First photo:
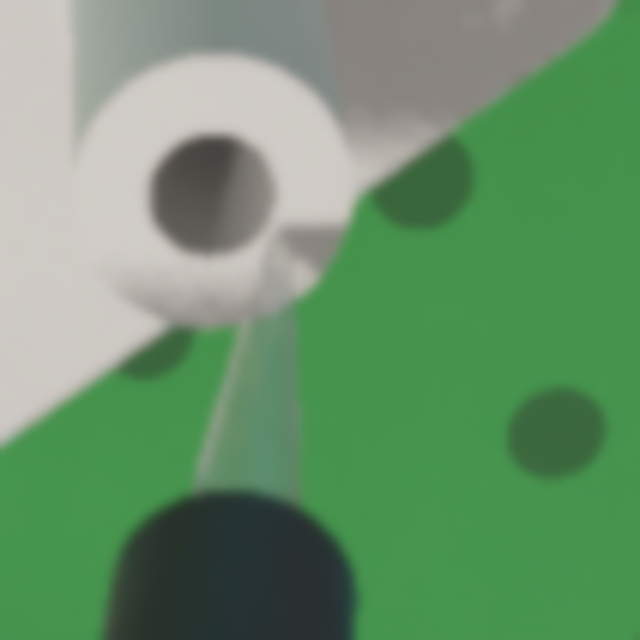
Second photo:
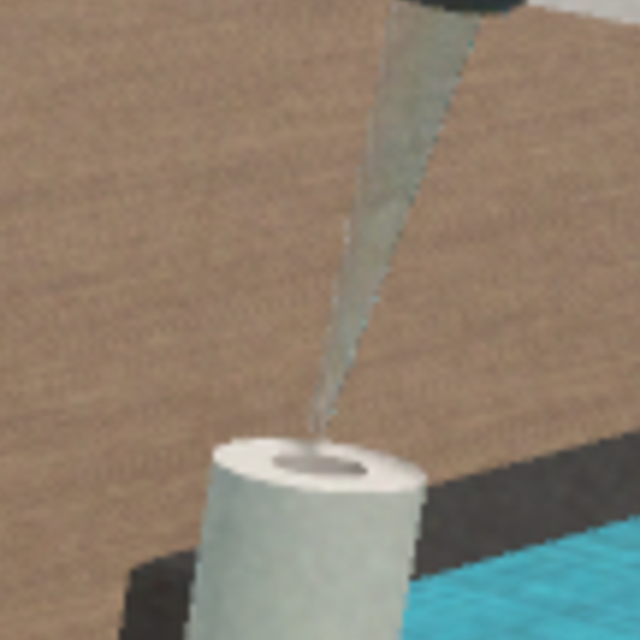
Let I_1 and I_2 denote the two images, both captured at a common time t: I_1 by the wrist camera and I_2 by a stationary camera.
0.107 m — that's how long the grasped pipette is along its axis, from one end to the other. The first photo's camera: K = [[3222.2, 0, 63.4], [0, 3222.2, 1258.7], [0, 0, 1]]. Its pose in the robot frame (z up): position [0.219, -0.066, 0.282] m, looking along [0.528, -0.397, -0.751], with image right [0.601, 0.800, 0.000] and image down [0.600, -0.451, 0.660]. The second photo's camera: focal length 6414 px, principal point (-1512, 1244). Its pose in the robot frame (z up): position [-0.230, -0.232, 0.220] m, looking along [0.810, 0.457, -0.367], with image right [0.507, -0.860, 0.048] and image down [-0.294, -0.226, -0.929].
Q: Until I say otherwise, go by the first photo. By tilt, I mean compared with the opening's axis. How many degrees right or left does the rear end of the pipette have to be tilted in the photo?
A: 7° right.

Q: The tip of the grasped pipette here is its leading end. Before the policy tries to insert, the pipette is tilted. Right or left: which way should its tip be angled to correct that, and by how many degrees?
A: Left, 7 degrees

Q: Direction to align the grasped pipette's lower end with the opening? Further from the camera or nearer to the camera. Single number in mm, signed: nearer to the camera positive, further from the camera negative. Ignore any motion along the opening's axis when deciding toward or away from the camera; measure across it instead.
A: 3

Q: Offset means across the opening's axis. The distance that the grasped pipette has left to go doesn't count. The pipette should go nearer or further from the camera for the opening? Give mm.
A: Nearer, 3 mm.

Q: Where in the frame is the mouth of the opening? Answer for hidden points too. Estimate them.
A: (211, 195)

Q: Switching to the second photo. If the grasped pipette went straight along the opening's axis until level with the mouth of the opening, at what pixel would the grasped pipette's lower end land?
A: (312, 451)

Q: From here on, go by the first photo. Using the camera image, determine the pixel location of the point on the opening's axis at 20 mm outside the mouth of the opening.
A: (224, 344)

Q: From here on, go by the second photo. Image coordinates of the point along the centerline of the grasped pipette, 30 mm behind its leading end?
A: (417, 79)

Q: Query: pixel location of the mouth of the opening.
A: (319, 465)

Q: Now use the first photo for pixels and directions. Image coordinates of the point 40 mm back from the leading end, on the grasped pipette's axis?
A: (230, 619)

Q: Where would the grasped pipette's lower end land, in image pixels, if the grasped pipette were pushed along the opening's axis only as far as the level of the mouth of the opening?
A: (278, 234)

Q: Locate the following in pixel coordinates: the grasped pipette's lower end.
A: (279, 245)

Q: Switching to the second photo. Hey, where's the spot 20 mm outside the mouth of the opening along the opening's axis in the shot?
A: (357, 223)

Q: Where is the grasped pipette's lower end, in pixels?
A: (315, 433)

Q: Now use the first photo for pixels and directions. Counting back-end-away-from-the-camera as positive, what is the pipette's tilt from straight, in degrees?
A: 3 degrees

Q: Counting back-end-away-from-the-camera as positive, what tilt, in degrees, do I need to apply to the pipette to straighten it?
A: -3 degrees
